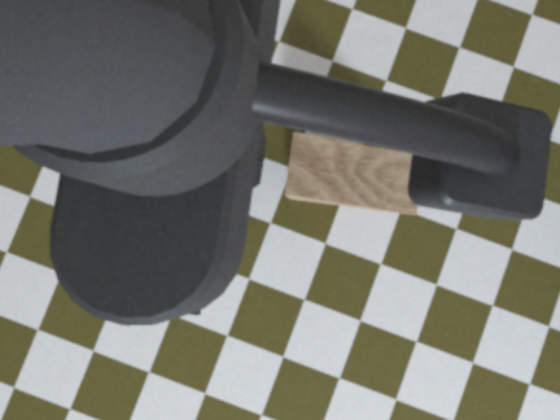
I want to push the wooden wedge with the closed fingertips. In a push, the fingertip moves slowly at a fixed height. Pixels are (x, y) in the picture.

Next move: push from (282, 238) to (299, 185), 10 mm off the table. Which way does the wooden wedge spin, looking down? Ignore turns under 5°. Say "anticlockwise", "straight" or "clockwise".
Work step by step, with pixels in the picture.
In the picture, it goes mostly up.
The center of mass is at (339, 173).
The push's line passes left of the center of mass.
Pushing up, left of the center of mass, turns it clockwise.
Answer: clockwise
